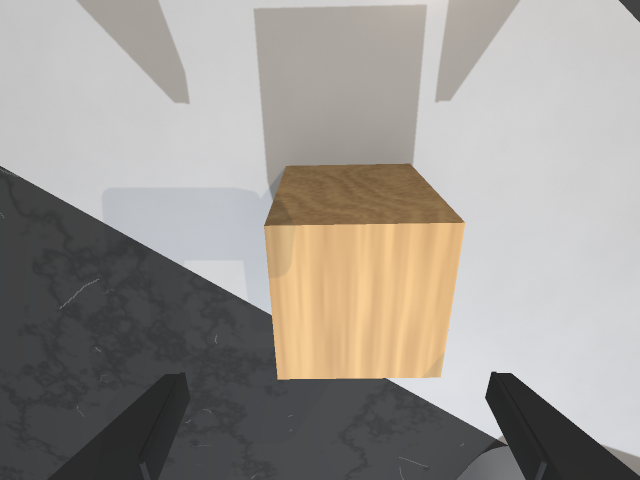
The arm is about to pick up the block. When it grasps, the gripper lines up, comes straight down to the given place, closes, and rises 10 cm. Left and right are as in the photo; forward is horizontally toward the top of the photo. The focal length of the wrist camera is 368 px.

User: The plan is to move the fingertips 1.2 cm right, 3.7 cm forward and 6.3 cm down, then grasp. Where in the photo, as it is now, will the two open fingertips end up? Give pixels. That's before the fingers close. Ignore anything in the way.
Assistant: (252, 207) and (472, 206)

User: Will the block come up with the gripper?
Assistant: Yes.

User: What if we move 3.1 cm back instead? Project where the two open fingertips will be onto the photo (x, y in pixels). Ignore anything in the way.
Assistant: (201, 449) and (470, 449)

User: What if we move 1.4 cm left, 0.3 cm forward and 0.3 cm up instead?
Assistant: (137, 385) and (447, 384)

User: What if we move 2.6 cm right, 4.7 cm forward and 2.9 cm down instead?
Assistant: (272, 212) and (555, 211)

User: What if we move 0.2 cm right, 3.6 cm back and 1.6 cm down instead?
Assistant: (220, 420) and (459, 420)

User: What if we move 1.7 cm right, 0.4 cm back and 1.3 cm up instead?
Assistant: (235, 432) and (564, 432)

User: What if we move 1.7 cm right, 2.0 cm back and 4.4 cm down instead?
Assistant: (264, 341) and (476, 341)

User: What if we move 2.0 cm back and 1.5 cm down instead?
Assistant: (209, 392) and (460, 392)

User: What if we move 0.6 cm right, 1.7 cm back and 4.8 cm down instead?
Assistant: (241, 329) and (450, 328)
